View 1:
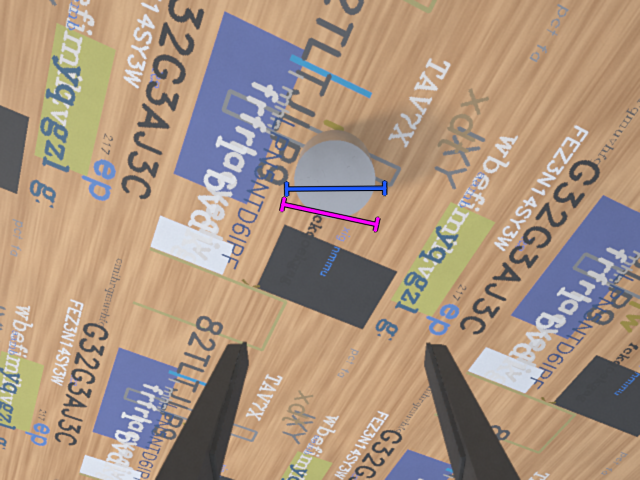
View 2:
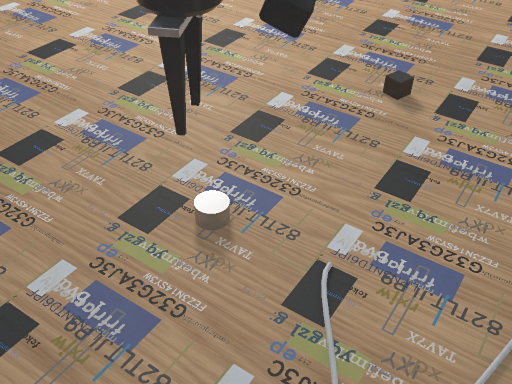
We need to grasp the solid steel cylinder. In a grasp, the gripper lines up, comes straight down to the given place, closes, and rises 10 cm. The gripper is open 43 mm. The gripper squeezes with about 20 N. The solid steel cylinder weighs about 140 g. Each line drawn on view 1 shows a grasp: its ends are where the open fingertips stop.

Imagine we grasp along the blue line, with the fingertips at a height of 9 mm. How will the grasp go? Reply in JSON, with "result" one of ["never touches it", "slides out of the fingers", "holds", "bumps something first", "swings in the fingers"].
{"result": "holds"}
